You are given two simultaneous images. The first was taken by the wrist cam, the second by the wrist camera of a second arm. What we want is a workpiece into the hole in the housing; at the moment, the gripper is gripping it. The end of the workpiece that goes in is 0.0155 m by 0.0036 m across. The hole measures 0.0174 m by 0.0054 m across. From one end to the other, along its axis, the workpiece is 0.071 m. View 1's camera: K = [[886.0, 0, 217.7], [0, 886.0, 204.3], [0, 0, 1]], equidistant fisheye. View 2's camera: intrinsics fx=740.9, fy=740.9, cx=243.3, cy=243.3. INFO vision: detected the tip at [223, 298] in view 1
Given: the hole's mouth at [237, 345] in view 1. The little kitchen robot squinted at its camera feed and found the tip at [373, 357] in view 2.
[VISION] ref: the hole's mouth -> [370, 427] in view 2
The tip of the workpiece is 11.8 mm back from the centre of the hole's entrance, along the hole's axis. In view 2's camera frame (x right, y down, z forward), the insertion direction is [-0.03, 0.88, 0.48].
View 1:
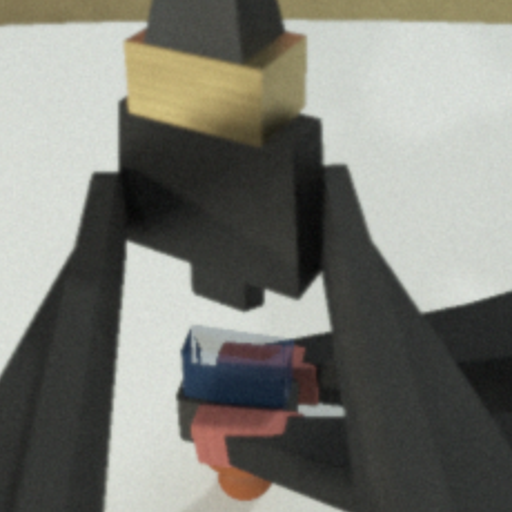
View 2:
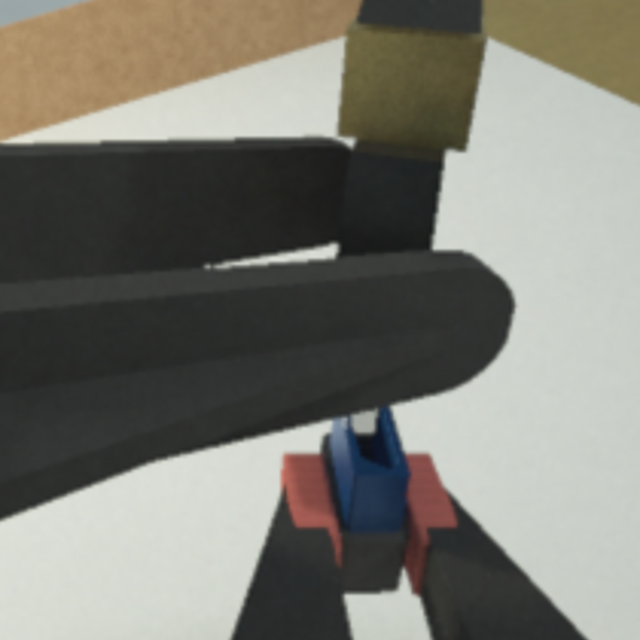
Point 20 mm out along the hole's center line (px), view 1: [235, 262]
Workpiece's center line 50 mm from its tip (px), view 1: [215, 42]
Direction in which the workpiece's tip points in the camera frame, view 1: [0.03, 0.83, 0.55]
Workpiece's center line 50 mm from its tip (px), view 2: [420, 20]
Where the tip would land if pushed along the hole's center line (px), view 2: [364, 416]
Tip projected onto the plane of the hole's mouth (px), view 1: [224, 345]
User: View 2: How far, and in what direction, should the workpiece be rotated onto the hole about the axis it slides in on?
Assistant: 17 degrees counterclockwise
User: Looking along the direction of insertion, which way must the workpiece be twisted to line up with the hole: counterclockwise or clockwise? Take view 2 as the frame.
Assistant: counterclockwise
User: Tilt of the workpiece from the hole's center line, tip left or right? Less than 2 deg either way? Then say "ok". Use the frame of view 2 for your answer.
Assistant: ok
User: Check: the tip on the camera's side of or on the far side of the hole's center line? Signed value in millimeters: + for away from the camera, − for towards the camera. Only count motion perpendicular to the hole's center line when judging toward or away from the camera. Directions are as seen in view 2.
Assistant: 2
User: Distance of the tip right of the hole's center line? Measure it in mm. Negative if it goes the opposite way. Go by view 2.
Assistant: -1
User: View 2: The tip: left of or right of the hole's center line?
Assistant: Left
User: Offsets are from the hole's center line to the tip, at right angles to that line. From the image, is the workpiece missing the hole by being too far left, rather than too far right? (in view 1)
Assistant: Yes
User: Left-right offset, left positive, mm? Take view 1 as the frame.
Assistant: 2 mm
